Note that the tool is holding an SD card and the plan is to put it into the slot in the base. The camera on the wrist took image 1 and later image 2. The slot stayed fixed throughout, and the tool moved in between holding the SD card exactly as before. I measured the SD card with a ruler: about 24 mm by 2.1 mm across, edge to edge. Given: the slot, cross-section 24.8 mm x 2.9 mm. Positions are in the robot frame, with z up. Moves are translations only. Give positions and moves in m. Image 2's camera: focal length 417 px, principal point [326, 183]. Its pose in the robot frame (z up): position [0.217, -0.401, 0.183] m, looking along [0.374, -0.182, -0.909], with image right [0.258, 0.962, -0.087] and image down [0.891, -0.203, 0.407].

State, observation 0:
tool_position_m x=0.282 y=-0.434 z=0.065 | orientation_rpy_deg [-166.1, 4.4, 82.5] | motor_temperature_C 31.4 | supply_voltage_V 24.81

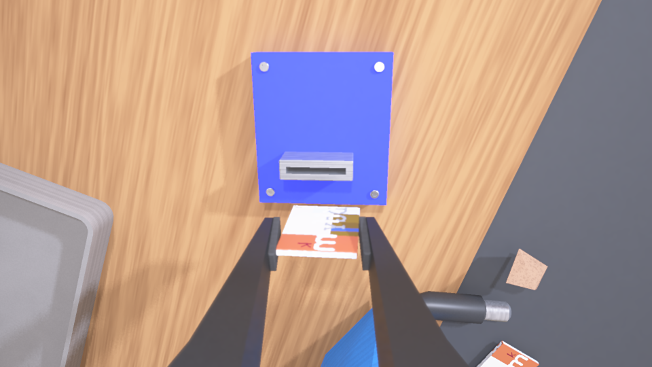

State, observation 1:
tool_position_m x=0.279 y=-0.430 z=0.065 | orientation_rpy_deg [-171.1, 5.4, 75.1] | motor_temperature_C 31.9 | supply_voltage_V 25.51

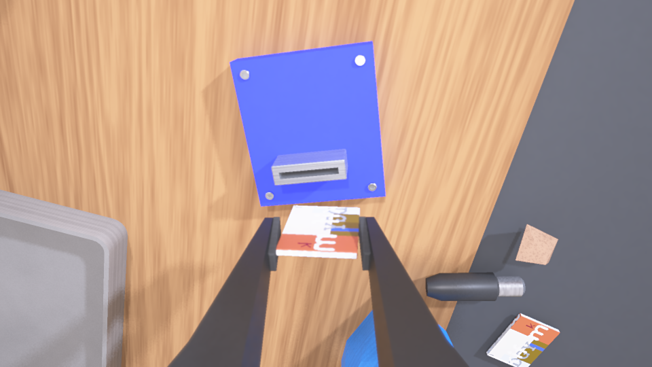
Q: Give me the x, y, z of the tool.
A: x=0.279 y=-0.430 z=0.065
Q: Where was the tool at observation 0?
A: x=0.282 y=-0.434 z=0.065
